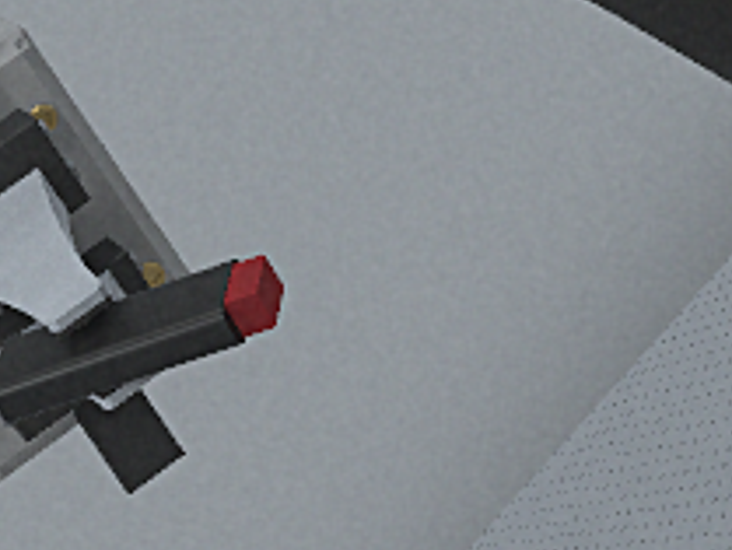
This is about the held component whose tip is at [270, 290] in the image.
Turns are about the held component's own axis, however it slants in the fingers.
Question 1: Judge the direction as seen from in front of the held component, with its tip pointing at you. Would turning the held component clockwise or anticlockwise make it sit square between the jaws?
Clockwise
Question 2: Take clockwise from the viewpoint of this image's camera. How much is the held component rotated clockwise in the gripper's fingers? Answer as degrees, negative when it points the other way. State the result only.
-11
